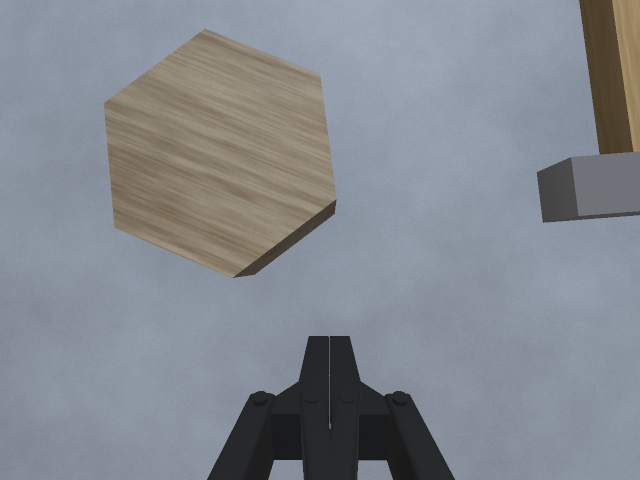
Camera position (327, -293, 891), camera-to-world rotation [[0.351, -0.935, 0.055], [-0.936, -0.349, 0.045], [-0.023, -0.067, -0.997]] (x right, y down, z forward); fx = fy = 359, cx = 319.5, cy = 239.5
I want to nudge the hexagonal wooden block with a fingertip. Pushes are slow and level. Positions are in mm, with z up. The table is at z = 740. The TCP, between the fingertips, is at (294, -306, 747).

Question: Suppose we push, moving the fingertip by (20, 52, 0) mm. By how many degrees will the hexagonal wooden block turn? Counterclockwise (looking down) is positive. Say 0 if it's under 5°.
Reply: -17
